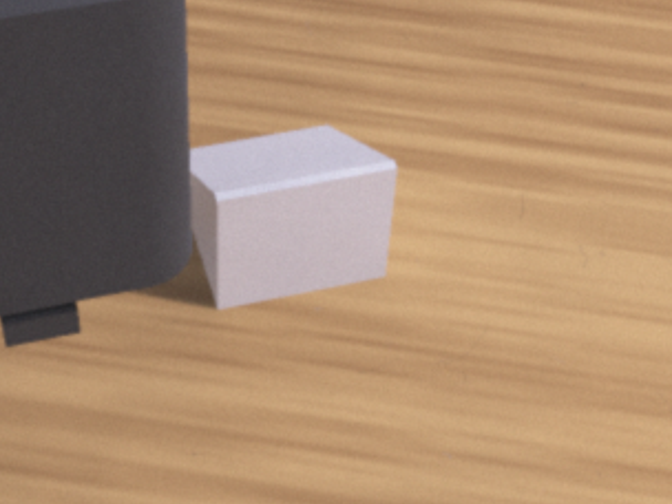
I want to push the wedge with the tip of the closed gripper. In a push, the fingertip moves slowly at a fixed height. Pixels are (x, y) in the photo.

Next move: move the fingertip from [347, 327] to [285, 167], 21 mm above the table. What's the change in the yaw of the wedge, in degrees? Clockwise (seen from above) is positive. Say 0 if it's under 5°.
0

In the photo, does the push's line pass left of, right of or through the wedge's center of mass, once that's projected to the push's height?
Through it

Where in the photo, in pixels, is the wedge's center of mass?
[283, 201]
